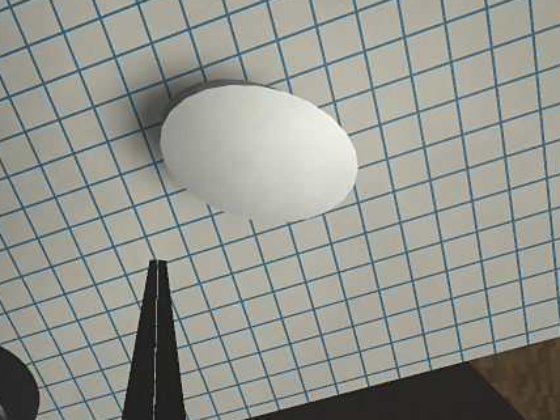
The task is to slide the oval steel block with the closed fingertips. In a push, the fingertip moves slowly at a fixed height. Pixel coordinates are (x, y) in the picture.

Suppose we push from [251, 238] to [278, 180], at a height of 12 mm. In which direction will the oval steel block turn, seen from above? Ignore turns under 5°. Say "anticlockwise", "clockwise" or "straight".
anticlockwise

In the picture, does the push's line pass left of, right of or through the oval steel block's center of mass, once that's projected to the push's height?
Right of it

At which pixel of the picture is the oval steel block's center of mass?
[250, 147]
